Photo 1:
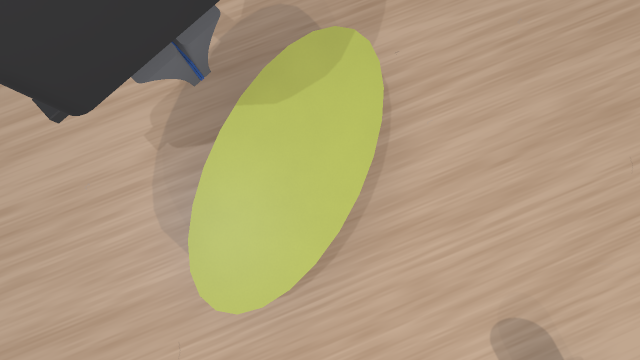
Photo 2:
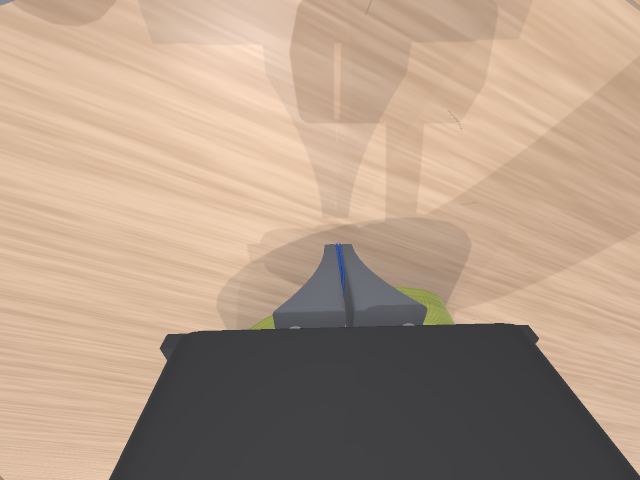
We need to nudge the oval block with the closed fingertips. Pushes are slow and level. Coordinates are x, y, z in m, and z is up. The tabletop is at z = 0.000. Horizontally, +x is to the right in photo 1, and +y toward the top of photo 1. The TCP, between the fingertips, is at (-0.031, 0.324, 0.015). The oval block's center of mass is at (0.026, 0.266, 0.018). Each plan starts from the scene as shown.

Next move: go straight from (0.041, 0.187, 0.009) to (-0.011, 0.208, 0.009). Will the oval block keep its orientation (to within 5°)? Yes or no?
No

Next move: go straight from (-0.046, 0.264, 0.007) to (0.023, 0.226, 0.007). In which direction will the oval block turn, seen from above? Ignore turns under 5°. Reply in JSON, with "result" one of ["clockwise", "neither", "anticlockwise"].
{"result": "anticlockwise"}

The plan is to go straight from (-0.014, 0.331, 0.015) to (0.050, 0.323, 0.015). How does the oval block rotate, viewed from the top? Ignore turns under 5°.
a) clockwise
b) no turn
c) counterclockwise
a

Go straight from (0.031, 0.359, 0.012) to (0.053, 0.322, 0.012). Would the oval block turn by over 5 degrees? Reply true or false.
true

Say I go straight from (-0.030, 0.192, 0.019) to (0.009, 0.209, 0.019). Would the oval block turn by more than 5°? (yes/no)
yes

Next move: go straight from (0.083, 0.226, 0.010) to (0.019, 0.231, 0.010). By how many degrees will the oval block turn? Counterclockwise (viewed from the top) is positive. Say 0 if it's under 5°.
-31

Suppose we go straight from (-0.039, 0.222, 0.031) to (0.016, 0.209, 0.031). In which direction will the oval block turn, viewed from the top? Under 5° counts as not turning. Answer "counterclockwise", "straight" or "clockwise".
counterclockwise

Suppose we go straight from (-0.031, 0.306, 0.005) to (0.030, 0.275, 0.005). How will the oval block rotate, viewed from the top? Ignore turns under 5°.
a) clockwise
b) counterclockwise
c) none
a
